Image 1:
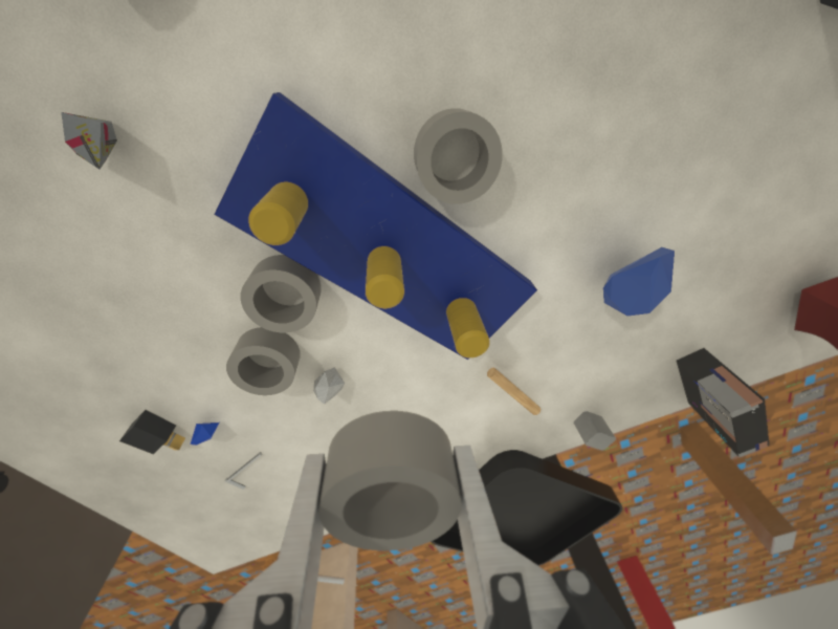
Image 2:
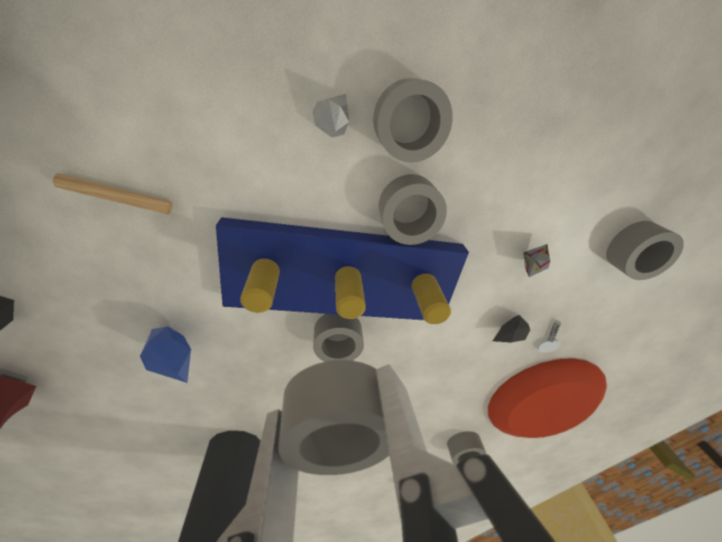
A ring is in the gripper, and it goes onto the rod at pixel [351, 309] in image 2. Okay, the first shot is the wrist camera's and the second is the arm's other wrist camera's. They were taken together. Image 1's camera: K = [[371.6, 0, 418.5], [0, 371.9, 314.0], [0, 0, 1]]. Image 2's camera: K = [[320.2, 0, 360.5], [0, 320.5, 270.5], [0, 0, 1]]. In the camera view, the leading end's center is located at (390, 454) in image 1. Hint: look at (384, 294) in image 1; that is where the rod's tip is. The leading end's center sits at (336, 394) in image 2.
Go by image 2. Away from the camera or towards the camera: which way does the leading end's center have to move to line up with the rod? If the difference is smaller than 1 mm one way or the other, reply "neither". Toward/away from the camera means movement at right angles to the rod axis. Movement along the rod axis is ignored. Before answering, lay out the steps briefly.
Image 2: leading end at (336, 394), rod at (351, 309)
Image 1: leading end at (390, 454), rod at (384, 294)
Let g be the gap along the axis, d the offset away from image 2's camera, and s the offset to the right in image 2
s ≈ -8.8 mm
In image 2 it looks 30.1 mm out along the axis: 0.64 g + 0.77 d + 0.03 s = 30.1
In image 1 it looks 50.1 mm out along the axis: 0.49 g - 0.79 d - 0.37 s = 50.1
Solving: g = 68.0 mm, d = -17.1 mm
Final answer: Away
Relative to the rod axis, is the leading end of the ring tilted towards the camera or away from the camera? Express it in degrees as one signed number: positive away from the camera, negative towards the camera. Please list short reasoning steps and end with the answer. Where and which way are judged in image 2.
Leading end at (336, 394)
10 mm back along its center line: (338, 420)
If it were straight, that would be at (337, 419)
The difference has a component of 0.5 px away from the camera
At about 1.73 px/mm, that's 0.5 / 1.73 = 0.3 mm
Its back end leans asin(0.3 / 10) = 2° that way, so its leading end points towards the camera
Final answer: -2
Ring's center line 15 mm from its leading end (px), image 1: (391, 499)
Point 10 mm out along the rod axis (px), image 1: (385, 306)
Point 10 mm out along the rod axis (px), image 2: (352, 321)
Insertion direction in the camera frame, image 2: [-0.09, -0.54, 0.84]
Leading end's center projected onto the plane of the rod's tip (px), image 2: (333, 286)
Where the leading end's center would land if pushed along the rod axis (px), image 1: (387, 329)
